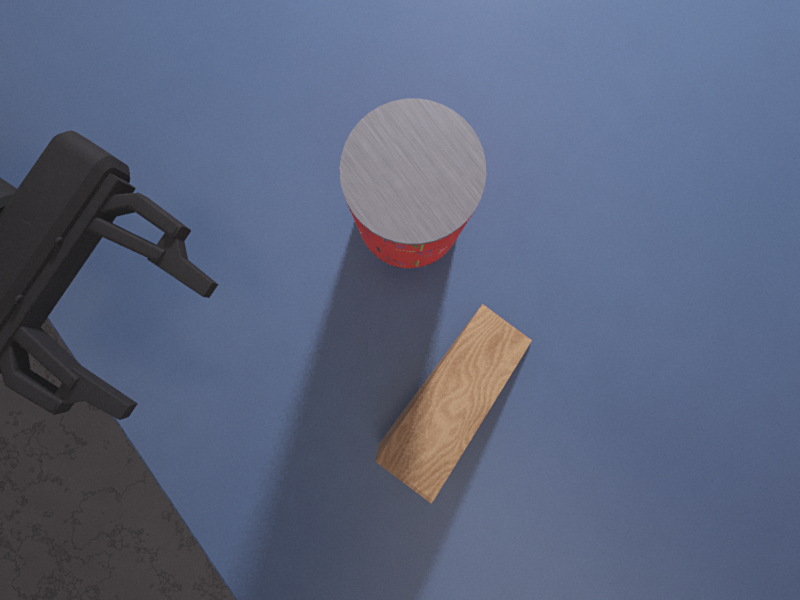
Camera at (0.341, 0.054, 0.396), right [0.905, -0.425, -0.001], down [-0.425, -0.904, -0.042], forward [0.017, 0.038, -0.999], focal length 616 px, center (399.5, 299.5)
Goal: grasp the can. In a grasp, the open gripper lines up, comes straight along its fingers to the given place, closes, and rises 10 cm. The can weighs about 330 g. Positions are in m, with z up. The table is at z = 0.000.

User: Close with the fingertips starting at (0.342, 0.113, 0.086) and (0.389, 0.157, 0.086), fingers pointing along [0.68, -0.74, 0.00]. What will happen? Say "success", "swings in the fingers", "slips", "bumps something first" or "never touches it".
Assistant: slips
